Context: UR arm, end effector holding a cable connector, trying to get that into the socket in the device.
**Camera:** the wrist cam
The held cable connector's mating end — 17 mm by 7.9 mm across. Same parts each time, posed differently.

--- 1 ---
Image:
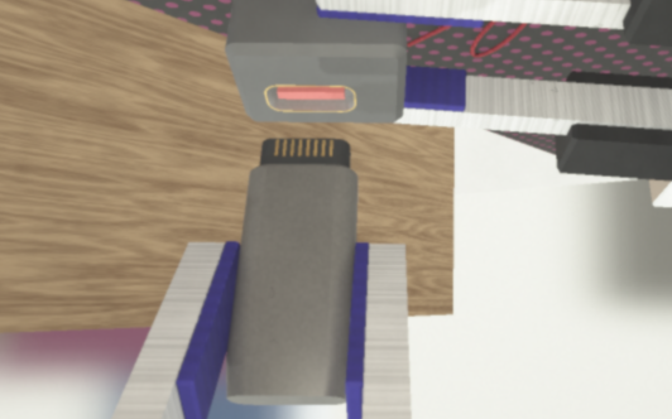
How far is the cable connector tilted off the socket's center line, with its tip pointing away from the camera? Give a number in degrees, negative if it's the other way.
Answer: 0
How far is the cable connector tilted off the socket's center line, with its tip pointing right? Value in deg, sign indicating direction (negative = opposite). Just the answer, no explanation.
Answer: 0

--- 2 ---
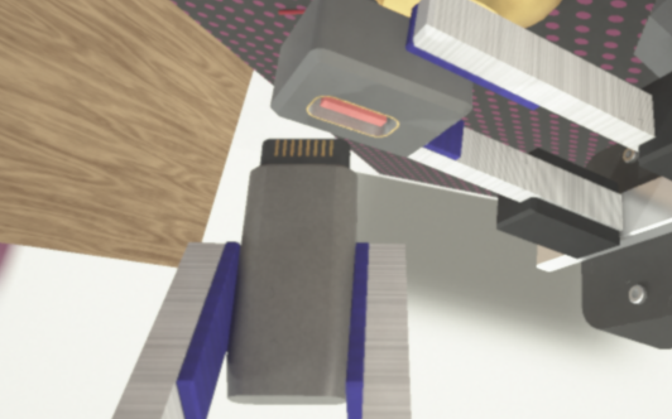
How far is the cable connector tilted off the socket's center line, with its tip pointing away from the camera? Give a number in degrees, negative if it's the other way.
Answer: 3
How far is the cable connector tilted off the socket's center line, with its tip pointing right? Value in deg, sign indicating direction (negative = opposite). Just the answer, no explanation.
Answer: -4

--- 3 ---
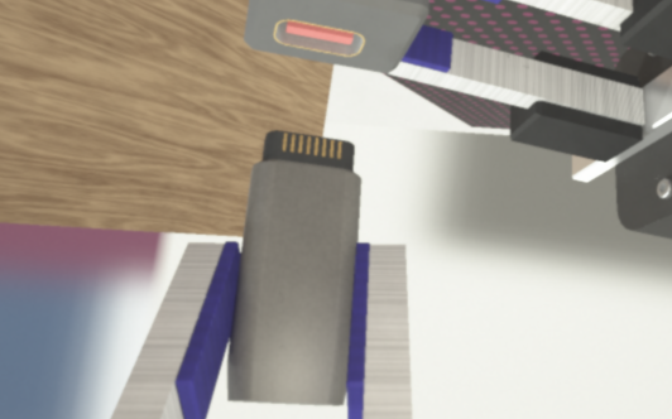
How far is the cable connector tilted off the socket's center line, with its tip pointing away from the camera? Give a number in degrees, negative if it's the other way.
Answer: 0
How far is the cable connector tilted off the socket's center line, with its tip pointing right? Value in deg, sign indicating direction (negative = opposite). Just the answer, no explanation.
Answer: 0

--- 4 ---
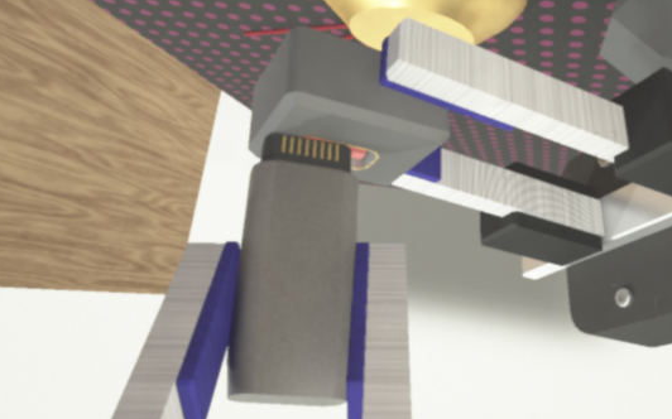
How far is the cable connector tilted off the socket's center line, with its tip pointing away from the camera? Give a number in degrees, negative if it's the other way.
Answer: 2
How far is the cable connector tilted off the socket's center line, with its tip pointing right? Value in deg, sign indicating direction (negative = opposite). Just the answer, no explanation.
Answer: 1

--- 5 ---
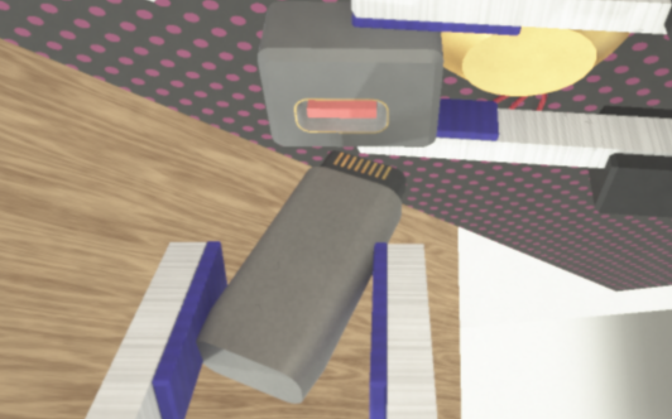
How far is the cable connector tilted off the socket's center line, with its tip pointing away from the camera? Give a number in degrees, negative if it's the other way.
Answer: 3
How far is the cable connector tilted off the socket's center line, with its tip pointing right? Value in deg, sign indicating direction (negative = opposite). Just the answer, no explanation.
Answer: 22
